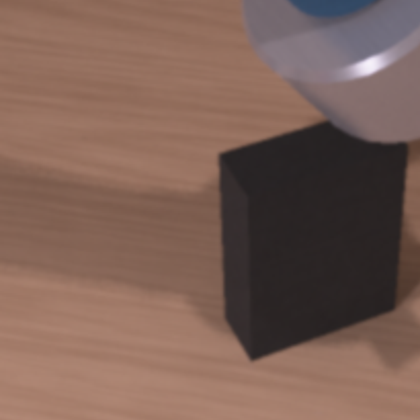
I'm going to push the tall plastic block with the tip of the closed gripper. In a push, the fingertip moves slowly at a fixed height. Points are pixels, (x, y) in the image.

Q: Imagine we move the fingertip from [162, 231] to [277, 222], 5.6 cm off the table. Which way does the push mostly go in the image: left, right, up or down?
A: right

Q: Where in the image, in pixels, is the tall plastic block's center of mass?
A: [311, 236]

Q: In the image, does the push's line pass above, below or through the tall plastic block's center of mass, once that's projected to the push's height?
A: Through it

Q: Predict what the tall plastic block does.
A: It slides along with almost no turn.
